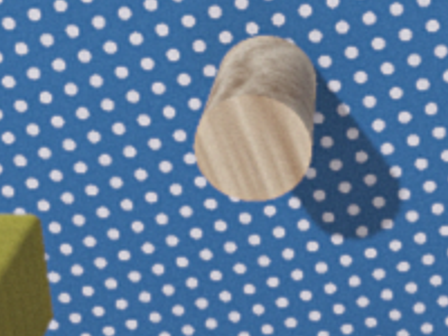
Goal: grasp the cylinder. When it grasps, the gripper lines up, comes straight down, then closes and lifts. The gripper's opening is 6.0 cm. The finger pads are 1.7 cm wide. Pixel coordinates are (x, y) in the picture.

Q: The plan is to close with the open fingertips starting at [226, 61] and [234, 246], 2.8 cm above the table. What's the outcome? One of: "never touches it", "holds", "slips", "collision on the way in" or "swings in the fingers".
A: holds
